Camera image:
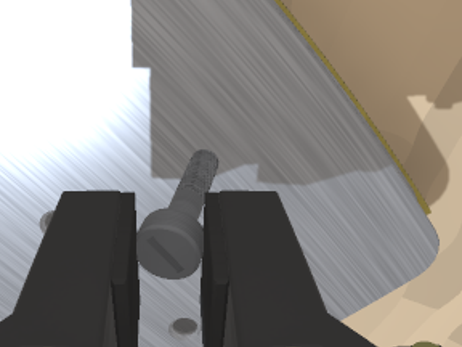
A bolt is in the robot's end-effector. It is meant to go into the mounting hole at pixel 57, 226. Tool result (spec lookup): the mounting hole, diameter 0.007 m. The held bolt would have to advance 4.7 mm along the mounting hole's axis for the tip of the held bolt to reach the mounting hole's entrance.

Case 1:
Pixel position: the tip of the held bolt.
(205, 161)

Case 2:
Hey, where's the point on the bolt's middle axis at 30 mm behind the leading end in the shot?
(168, 247)

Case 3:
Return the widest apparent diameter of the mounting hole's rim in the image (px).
28 px

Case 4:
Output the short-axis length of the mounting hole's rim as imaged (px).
22 px

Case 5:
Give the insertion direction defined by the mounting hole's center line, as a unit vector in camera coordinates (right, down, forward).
[0.03, -0.62, 0.79]

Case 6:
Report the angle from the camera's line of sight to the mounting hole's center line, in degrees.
38 degrees

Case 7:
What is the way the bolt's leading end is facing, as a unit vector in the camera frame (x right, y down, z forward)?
[0.23, -0.60, 0.77]

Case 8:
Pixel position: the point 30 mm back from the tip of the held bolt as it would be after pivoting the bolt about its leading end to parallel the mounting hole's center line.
(205, 250)

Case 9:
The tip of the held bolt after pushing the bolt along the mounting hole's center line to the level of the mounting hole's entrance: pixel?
(205, 150)

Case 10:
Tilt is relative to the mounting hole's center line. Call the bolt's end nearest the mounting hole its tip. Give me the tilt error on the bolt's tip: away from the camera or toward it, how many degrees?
Toward the camera, 3°

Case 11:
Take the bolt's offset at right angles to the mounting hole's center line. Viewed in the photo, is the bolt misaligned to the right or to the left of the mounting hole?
Right

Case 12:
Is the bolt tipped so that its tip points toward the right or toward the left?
Its tip points toward the right.

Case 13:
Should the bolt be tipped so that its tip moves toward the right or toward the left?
Its tip should move toward the left.

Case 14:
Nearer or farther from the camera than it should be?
nearer

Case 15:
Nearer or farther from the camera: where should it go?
farther
